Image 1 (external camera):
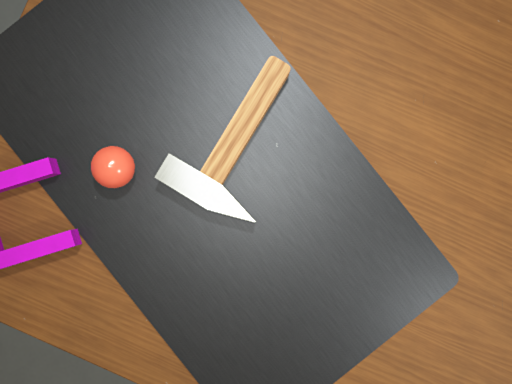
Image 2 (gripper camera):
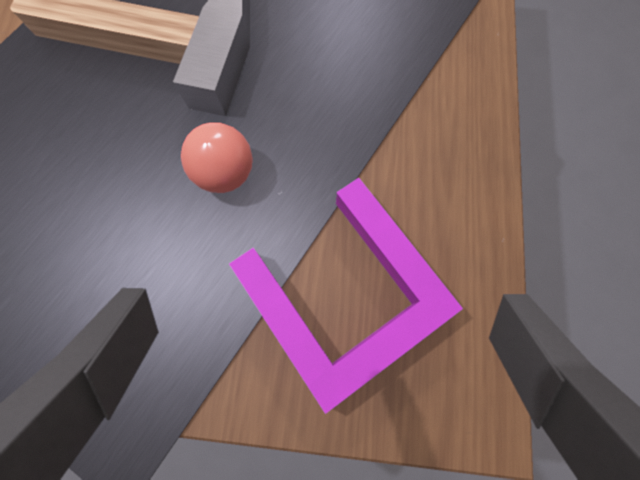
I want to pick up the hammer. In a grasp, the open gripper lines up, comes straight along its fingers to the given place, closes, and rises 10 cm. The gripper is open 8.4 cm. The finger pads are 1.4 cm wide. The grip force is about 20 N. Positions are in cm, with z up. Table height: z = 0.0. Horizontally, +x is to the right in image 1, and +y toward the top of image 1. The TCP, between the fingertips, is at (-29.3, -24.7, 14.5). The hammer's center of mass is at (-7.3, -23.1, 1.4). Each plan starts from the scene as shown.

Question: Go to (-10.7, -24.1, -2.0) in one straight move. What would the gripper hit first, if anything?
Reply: The ball

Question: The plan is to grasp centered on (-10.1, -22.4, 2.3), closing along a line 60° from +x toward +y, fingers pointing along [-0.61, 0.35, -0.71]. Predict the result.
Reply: It's held firmly, and lifts cleanly.

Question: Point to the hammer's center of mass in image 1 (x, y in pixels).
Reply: (204, 182)

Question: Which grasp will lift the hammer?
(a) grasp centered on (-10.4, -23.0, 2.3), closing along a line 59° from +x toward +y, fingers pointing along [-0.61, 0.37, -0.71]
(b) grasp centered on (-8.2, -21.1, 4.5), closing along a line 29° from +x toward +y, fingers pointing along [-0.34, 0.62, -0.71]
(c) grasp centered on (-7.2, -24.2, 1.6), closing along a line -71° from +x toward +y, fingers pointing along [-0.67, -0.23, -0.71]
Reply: (a)

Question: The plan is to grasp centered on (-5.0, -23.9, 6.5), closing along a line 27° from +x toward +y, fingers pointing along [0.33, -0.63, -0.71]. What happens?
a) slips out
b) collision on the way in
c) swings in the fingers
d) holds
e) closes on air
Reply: e

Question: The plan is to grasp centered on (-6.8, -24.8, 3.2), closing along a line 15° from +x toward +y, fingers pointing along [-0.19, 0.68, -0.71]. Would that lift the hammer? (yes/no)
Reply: no
